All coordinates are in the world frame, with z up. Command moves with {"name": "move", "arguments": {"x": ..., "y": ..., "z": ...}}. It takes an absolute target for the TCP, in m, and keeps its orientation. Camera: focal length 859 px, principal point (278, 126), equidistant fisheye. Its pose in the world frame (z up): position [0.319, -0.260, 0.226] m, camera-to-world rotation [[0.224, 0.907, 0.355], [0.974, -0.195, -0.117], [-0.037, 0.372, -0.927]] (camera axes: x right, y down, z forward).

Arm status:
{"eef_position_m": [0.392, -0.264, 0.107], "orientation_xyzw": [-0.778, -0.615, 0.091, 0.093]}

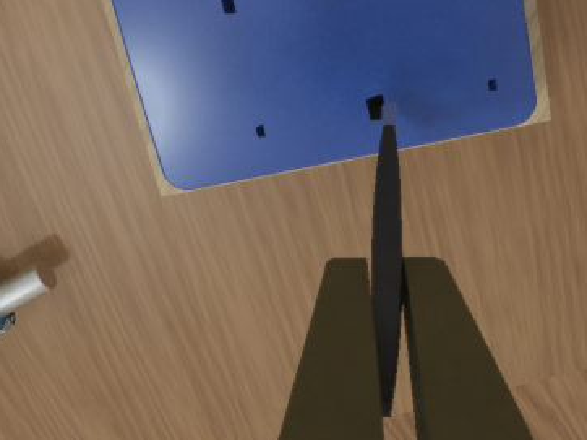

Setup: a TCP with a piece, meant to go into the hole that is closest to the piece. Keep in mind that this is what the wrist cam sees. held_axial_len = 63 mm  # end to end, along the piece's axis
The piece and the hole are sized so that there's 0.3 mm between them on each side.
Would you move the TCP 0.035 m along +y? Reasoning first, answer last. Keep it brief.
Now at [0.392, -0.264, 0.107]
Move by [0.000, 0.035, 0.000]
x: 0.392 + 0.000 = 0.392
y: -0.264 + 0.035 = -0.229
z: 0.107 + 0.000 = 0.107
So: {"name": "move", "arguments": {"x": 0.392, "y": -0.229, "z": 0.107}}

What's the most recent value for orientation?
[-0.778, -0.615, 0.091, 0.093]

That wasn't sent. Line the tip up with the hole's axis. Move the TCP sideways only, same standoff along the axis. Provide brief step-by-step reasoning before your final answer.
Now at [0.392, -0.264, 0.107]
Move by [0.001, -0.002, 0.000]
x: 0.392 + 0.001 = 0.393
y: -0.264 - 0.002 = -0.266
z: 0.107 + 0.000 = 0.107
So: {"name": "move", "arguments": {"x": 0.393, "y": -0.266, "z": 0.107}}
